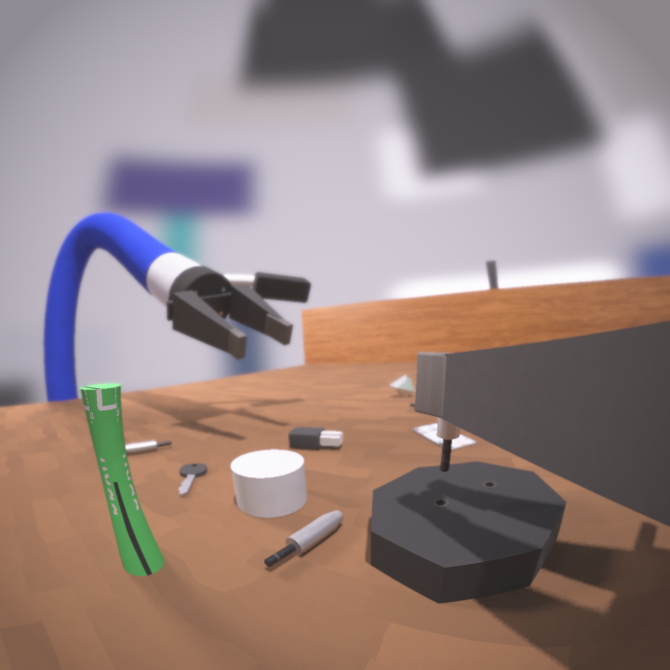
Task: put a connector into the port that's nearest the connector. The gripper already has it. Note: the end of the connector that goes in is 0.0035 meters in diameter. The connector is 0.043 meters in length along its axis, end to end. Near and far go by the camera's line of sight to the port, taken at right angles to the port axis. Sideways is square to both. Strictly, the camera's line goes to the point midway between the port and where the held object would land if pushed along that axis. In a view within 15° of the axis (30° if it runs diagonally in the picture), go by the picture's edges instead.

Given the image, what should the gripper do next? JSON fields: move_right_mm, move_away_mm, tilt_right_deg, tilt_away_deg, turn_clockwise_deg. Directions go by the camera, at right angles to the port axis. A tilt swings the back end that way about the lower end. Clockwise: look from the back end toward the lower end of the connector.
{"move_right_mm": -0.6, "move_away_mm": 0.5, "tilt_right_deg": -4, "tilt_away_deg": 0, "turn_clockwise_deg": 0}
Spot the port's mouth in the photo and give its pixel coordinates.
(440, 502)
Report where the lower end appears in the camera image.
(444, 470)
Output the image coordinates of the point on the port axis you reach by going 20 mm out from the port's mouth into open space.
(443, 457)
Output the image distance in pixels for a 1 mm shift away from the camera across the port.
1.3
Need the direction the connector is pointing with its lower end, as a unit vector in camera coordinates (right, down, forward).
[-0.01, 1.00, 0.00]
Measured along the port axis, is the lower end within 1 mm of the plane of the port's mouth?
no
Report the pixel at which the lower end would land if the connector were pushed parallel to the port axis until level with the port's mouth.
(442, 503)
